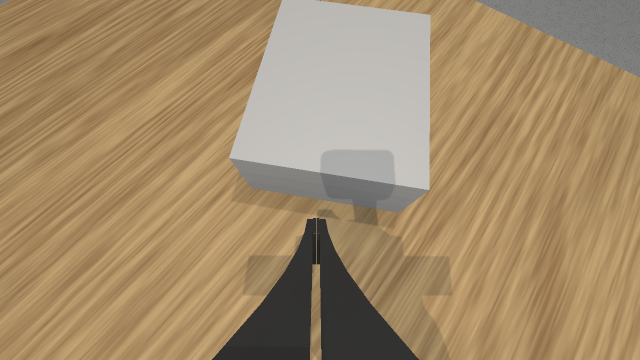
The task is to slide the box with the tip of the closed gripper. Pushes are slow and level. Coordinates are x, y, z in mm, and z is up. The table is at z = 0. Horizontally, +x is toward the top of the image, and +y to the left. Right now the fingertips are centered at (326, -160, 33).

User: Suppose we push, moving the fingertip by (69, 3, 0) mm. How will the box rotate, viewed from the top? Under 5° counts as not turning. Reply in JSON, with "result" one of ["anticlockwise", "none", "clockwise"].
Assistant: {"result": "clockwise"}
